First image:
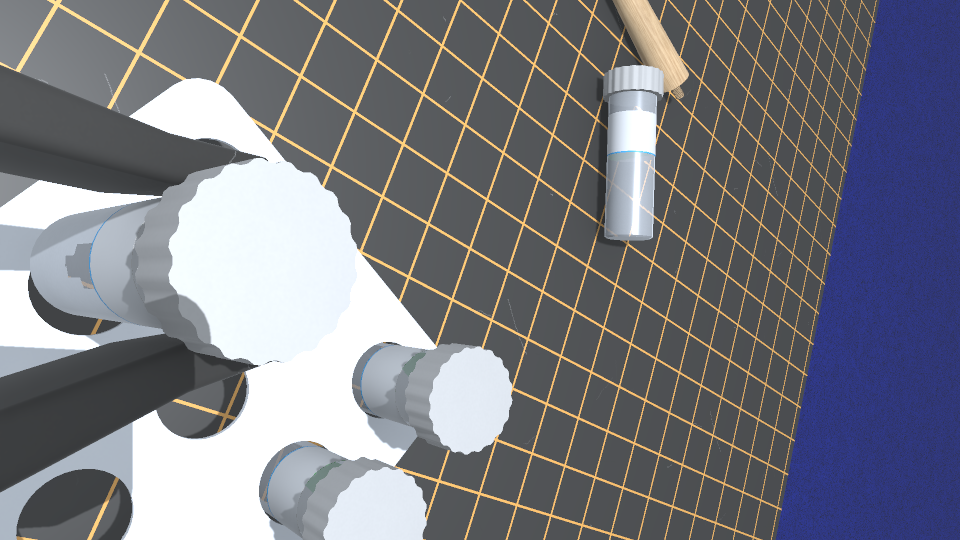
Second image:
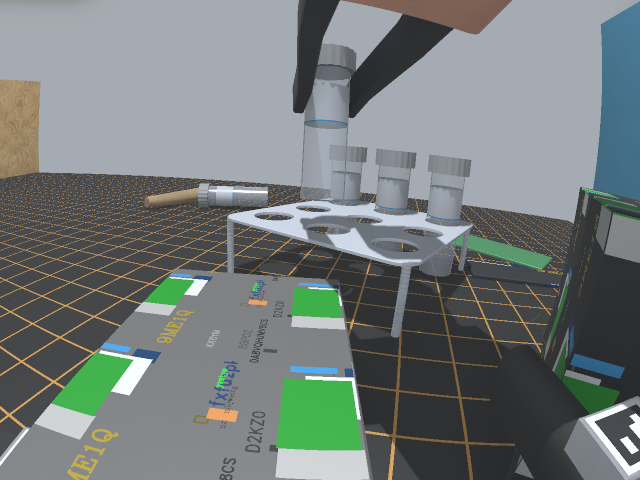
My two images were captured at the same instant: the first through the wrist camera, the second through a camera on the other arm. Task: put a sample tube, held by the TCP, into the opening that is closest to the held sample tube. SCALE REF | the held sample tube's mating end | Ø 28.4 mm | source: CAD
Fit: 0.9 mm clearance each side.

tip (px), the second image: (322, 200)
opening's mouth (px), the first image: (88, 285)
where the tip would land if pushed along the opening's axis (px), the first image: (77, 265)
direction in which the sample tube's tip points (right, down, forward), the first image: [-0.72, 0.00, 0.70]
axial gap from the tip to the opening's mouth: 19.3 mm
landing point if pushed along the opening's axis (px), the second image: (320, 229)
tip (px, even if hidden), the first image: (89, 264)
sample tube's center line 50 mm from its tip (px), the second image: (326, 123)
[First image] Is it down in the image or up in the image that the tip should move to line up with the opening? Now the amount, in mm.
down, 5.9 mm
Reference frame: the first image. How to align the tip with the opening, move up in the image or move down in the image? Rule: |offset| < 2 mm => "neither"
down
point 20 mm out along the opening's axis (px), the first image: (100, 286)
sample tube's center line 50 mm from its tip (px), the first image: (160, 263)
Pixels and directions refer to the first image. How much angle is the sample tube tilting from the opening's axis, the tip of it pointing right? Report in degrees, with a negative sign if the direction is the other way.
-7
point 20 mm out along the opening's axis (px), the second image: (330, 199)
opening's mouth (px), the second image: (328, 228)
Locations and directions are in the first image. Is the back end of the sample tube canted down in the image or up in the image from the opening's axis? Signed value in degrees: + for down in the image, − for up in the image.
0
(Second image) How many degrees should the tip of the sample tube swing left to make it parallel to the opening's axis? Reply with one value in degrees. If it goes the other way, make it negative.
1
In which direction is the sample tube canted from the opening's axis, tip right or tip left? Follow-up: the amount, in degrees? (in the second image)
right, 1°
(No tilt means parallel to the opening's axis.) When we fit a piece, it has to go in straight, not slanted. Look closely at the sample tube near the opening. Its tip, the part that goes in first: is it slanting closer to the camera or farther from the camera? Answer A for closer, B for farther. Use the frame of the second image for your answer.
A
